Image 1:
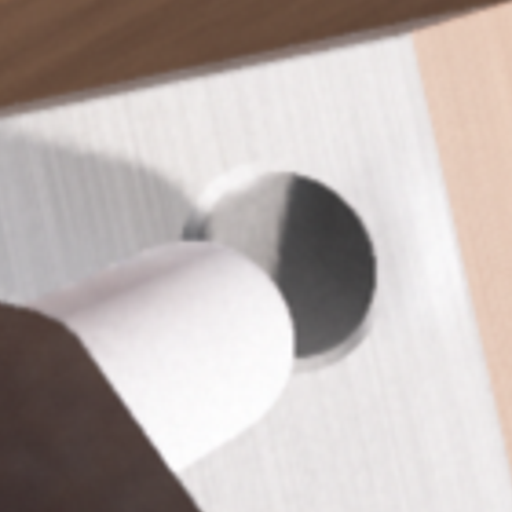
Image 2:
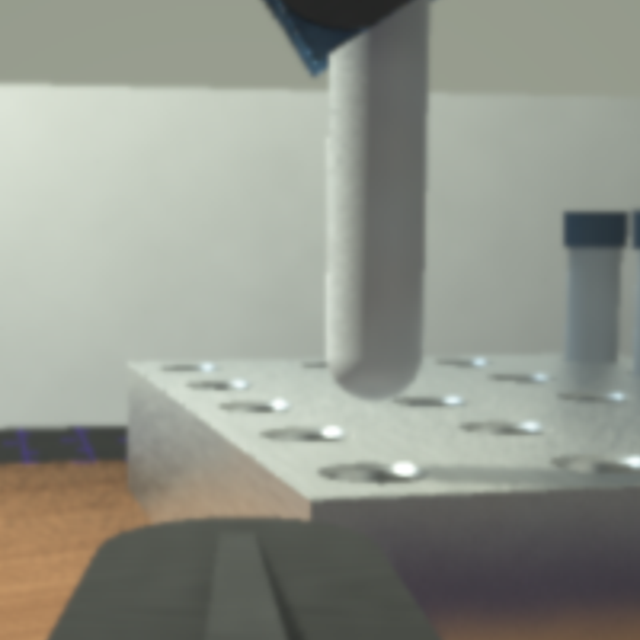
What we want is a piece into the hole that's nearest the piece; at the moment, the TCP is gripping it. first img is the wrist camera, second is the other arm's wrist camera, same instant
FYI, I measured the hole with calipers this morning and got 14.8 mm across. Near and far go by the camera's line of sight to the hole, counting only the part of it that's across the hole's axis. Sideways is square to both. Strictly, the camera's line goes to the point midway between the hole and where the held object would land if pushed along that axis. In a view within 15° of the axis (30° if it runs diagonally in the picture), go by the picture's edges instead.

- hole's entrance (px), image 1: [280, 267]
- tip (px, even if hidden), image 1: [229, 320]
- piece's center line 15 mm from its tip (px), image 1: [145, 364]
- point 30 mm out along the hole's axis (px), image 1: [116, 349]
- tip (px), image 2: [373, 401]
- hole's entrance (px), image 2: [373, 473]
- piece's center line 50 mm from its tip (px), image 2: [379, 55]
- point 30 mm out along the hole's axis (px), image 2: [376, 268]
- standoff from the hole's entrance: 10.4 mm
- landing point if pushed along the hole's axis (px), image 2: [372, 470]
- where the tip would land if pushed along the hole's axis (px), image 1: [280, 293]
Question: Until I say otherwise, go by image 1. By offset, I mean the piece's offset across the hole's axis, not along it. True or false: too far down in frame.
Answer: True
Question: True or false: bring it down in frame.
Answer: False
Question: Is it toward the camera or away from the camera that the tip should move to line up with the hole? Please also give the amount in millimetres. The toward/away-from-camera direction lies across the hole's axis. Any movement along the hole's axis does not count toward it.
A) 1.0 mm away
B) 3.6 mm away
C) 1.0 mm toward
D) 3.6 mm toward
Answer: C
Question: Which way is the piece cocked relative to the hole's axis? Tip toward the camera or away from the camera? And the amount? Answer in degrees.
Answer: 0°
